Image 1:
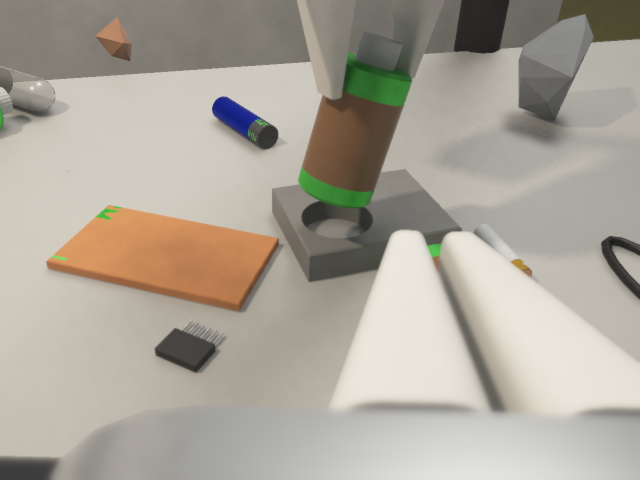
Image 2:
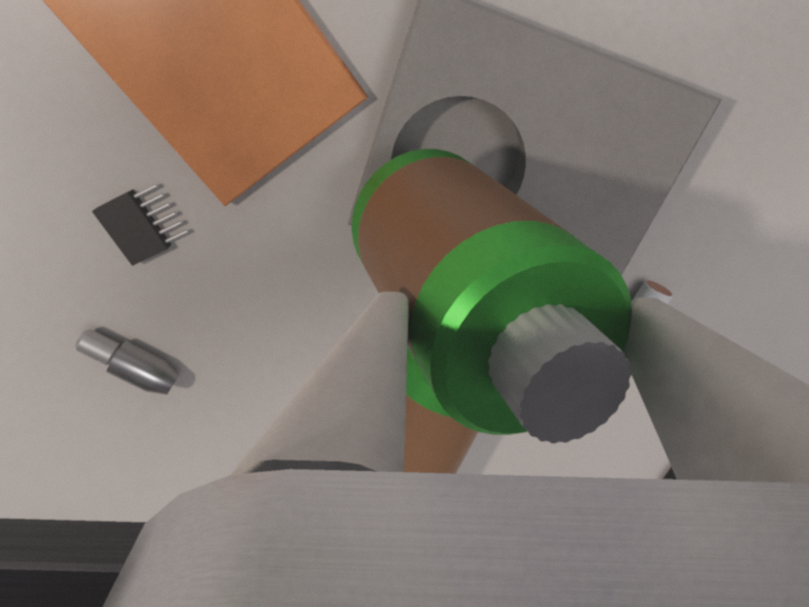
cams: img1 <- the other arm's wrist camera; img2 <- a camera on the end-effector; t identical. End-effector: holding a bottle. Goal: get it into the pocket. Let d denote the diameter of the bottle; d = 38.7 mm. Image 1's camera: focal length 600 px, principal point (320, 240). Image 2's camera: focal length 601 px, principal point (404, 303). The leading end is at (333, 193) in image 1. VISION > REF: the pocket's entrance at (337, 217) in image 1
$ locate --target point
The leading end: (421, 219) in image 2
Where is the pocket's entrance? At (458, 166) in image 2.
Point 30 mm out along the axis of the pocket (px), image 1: (340, 169)
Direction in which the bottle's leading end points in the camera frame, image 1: [-0.28, 0.87, 0.40]
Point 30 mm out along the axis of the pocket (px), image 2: (465, 198)
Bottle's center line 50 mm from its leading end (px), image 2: (499, 307)
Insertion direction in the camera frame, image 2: [0.02, -0.47, 0.88]
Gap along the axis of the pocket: 23.2 mm
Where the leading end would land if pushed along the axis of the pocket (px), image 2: (420, 192)
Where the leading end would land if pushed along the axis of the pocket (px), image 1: (331, 230)
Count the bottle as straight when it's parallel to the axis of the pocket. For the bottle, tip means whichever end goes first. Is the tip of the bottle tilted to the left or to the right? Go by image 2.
The tip is tilted to the left.
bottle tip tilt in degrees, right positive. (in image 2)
-17
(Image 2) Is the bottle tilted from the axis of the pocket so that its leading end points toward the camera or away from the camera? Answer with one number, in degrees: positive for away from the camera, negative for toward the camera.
-3
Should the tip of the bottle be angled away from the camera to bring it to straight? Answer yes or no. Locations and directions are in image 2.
yes
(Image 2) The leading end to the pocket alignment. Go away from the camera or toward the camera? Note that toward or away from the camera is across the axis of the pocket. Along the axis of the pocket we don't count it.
Toward
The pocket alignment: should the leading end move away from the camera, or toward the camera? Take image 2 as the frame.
Toward
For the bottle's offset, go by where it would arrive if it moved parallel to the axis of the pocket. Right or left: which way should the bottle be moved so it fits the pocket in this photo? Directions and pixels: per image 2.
right
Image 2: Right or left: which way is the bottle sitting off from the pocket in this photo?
left
